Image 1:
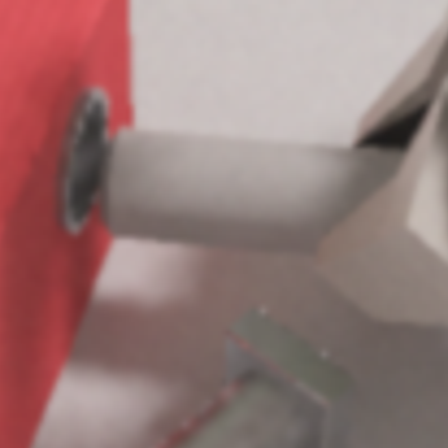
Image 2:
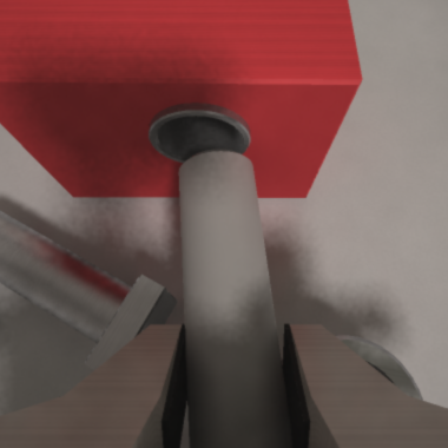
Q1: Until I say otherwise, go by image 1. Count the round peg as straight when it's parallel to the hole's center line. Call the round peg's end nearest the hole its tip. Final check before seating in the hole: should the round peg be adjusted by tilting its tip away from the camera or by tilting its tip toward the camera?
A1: It should be adjusted by tilting its tip 2° away from the camera.

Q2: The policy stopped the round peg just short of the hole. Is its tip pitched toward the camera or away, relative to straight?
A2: Its tip is pitched toward the camera.

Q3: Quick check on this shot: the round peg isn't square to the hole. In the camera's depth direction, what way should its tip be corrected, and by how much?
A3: Away from the camera, 2°

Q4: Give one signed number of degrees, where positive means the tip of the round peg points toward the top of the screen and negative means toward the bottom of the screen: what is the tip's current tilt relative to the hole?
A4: -6

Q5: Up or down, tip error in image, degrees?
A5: Down 6°

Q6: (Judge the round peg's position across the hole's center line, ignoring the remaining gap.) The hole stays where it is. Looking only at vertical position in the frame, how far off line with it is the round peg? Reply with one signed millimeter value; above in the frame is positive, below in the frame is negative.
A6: -2.9 mm

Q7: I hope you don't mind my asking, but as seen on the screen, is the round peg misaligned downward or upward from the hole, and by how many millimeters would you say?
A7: Downward, 2.9 mm

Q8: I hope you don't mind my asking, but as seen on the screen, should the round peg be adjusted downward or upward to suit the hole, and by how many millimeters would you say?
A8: Upward, 2.9 mm

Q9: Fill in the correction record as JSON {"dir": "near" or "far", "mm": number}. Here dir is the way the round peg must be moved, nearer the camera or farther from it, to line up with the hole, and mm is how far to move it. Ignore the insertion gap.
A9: {"dir": "near", "mm": 8.5}
